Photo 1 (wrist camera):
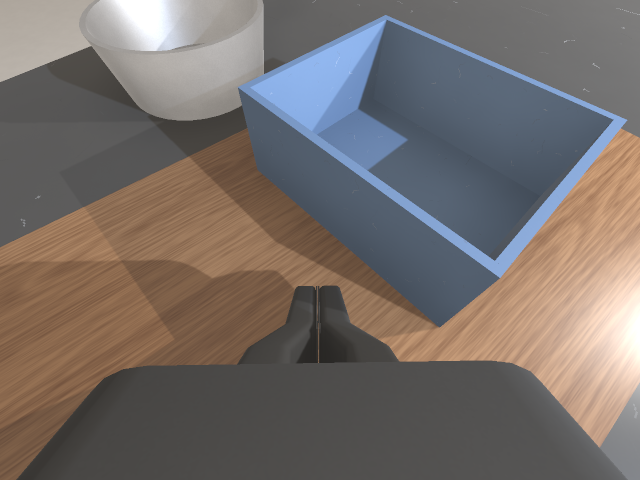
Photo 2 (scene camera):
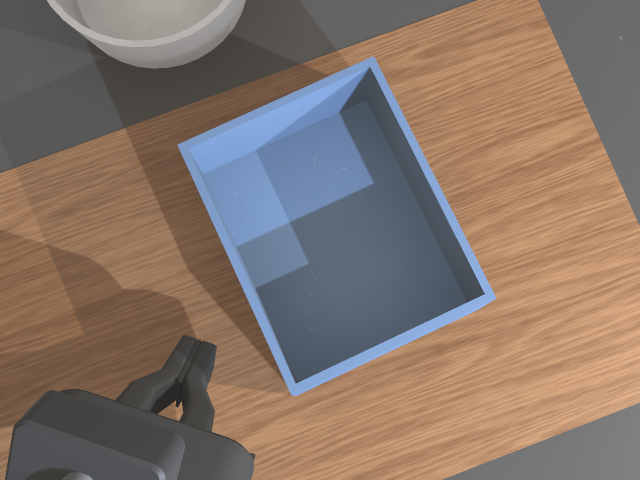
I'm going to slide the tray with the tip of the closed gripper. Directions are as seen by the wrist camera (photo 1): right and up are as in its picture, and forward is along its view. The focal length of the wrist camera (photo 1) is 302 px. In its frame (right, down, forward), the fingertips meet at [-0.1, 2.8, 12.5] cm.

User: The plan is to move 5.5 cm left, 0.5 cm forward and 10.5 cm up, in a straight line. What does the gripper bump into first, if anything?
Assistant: Nothing

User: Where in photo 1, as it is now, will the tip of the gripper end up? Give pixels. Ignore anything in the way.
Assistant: [190, 63]

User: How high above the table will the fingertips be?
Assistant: 6.3 cm
